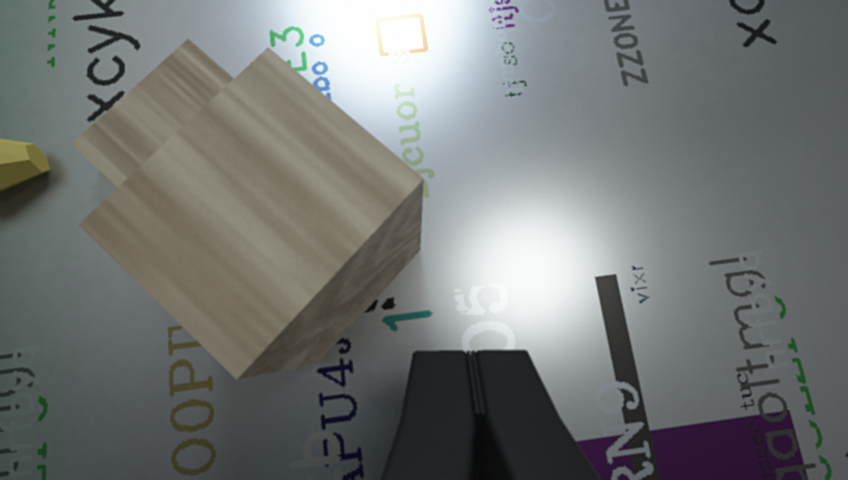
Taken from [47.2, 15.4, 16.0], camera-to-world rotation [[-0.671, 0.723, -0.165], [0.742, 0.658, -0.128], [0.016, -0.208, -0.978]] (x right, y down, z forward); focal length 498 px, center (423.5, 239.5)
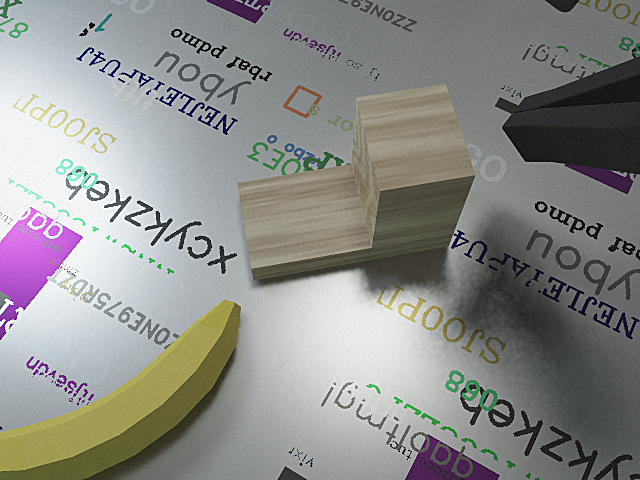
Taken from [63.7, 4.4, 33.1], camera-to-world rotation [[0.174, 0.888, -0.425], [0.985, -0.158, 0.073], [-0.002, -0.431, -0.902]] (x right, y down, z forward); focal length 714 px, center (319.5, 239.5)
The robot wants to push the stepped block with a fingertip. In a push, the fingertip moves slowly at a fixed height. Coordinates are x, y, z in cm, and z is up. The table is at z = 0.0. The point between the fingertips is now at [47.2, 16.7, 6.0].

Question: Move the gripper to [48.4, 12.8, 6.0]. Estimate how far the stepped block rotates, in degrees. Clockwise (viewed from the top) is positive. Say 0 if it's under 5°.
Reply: 13

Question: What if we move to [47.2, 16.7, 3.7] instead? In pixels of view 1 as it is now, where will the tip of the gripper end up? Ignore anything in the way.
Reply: [457, 383]

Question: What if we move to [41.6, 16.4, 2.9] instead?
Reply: [579, 216]

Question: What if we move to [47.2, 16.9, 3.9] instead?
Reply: [463, 388]

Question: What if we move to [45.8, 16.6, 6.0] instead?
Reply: [509, 335]
